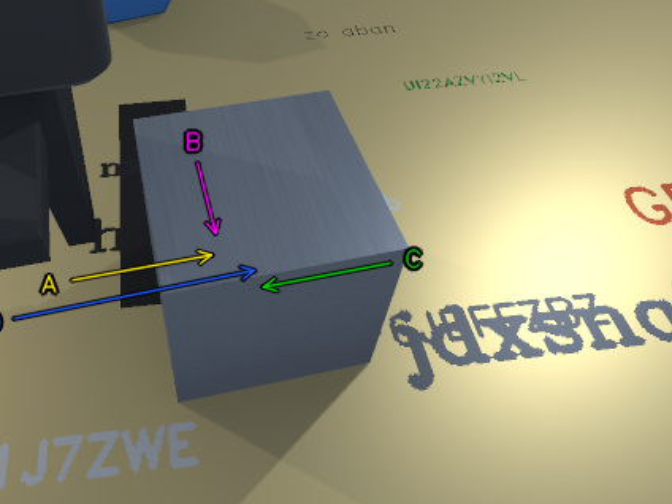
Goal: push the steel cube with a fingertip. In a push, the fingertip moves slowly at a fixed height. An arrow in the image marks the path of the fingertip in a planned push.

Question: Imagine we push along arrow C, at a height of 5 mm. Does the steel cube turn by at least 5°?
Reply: No.
